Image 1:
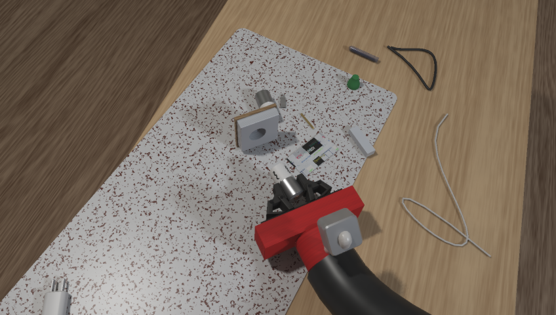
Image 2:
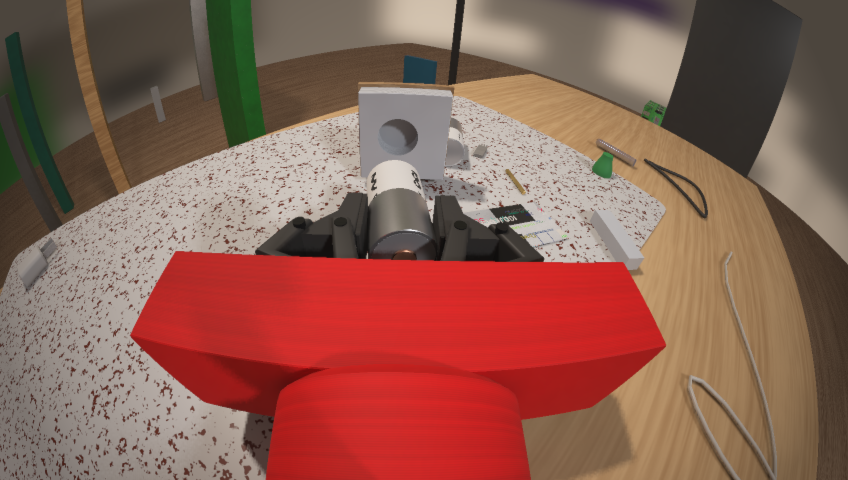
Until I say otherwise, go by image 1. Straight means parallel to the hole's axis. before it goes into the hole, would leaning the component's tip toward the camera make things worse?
yes

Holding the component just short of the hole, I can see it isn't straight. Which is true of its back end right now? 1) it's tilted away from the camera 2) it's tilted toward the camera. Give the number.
1

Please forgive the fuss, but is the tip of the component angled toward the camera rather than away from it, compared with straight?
Yes

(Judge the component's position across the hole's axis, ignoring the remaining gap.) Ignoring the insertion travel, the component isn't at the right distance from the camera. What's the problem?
It's too close to the camera.

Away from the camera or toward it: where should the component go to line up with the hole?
Away from it

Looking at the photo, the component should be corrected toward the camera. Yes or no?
No

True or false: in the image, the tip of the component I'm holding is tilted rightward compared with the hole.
False
